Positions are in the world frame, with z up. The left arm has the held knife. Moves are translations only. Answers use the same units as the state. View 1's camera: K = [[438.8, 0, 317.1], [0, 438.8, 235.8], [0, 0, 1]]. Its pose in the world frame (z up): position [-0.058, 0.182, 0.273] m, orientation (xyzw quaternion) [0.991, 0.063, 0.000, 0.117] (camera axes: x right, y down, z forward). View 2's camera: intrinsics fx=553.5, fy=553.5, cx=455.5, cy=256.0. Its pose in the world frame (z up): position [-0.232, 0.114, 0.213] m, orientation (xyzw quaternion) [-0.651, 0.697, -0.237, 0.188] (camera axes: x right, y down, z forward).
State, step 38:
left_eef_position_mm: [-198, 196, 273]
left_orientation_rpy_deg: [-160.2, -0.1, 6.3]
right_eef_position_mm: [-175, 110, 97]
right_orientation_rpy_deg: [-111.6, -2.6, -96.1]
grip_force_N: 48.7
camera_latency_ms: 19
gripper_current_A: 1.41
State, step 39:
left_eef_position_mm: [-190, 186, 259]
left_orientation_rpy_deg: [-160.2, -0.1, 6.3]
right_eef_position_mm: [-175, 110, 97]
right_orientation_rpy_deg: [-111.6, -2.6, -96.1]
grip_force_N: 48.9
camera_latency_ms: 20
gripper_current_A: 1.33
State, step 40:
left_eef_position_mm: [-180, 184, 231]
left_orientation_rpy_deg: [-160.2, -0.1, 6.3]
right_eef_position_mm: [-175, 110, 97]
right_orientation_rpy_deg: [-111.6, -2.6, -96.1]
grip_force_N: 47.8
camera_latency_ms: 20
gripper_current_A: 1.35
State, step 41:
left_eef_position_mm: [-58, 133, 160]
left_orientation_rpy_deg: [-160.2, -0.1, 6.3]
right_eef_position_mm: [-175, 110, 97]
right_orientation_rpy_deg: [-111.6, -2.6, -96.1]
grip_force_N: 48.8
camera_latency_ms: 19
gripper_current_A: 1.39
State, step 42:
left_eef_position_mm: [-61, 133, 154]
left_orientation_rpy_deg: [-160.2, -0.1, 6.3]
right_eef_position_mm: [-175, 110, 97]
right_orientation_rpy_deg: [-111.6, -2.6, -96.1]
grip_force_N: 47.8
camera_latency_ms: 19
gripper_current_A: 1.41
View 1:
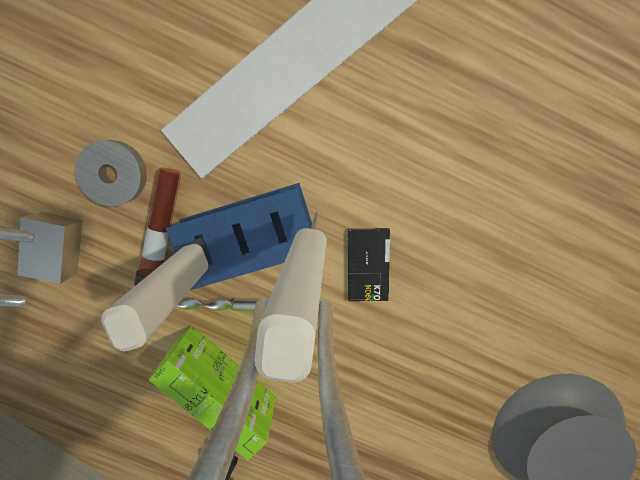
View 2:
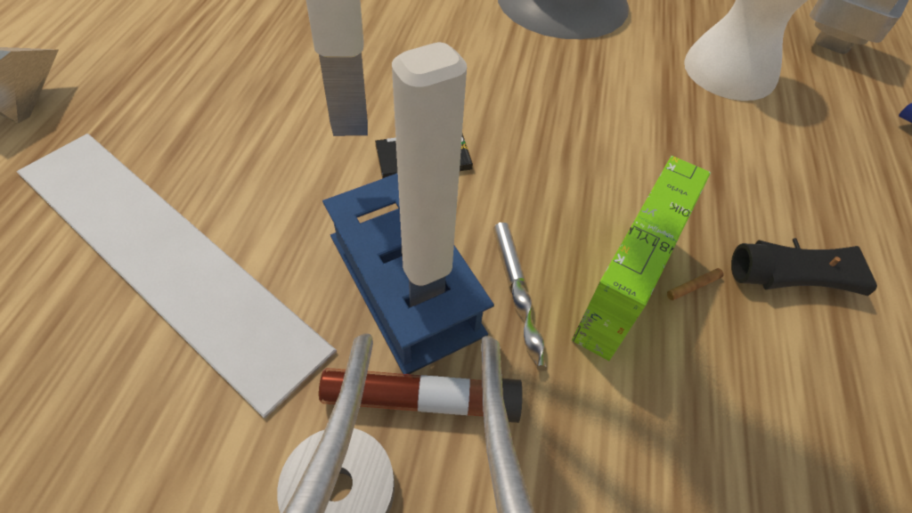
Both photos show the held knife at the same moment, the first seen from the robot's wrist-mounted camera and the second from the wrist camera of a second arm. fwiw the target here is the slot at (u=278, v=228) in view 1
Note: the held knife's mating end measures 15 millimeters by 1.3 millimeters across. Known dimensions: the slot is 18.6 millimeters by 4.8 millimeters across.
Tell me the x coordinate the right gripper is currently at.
-175
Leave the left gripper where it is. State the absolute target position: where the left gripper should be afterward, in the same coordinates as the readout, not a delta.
[-61, 133, 154]
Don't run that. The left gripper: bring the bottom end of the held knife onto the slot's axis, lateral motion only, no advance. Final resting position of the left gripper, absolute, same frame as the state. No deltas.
[-82, 123, 154]
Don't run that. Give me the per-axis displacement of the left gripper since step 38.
[137, -63, -119]
